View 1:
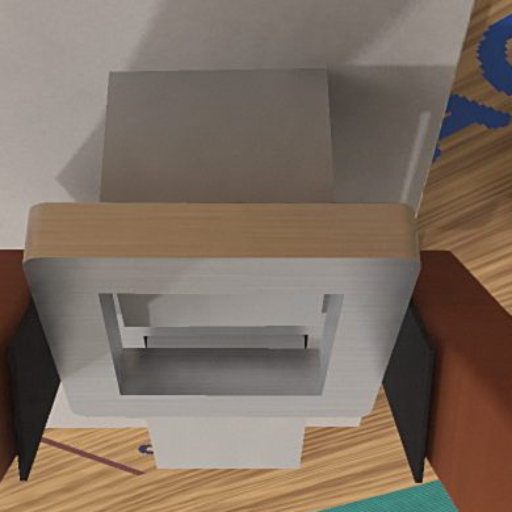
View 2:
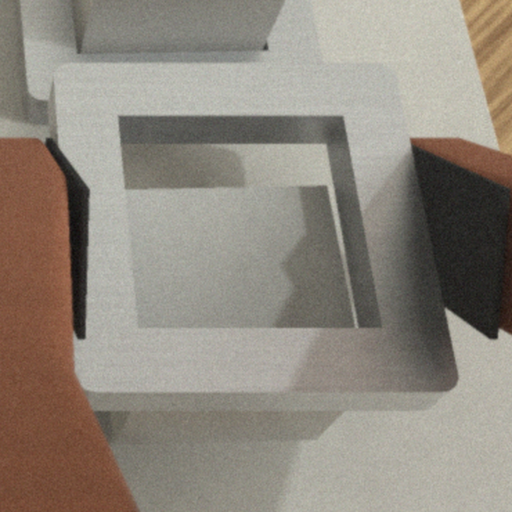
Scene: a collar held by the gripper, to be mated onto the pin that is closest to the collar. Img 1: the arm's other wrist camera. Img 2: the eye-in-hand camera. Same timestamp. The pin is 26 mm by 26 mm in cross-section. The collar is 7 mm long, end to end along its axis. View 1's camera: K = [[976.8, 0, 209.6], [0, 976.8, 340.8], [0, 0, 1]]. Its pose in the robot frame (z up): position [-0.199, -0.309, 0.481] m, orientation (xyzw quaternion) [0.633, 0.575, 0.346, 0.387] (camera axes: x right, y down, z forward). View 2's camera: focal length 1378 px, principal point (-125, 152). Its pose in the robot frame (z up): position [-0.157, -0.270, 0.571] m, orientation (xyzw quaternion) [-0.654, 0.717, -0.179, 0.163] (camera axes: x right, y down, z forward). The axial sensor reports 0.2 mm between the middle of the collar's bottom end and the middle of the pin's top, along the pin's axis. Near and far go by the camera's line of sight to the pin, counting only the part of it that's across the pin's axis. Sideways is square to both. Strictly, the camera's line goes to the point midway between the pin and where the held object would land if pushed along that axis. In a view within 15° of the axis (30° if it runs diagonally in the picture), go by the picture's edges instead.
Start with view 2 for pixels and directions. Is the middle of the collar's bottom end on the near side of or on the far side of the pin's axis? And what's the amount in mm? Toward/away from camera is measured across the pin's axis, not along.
Far side, 4.5 mm

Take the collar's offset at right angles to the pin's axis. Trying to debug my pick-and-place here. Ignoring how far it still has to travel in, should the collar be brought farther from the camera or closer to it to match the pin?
Closer

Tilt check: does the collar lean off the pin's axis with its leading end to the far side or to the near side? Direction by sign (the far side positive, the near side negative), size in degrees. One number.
0

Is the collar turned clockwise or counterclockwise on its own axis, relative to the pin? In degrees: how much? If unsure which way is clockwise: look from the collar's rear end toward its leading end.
Clockwise, 1°
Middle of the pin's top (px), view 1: (219, 275)
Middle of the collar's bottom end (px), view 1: (221, 298)
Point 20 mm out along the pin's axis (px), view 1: (218, 428)
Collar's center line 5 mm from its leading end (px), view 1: (221, 334)
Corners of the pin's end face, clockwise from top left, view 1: (98, 215), (335, 212), (319, 325), (124, 327)
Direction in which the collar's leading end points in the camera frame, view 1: [0.01, -0.89, 0.46]
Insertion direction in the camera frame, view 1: [0.01, -0.89, 0.46]
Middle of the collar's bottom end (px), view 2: (230, 242)
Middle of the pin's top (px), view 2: (237, 285)
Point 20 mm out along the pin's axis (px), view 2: (281, 212)
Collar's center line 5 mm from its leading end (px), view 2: (240, 225)
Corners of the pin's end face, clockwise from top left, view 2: (117, 189), (327, 185), (367, 388), (141, 393)
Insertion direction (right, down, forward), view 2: [0.00, 0.47, 0.88]
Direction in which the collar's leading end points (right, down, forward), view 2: [0.00, 0.47, 0.88]
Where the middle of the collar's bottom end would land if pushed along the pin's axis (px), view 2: (230, 243)
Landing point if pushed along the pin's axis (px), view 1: (221, 297)
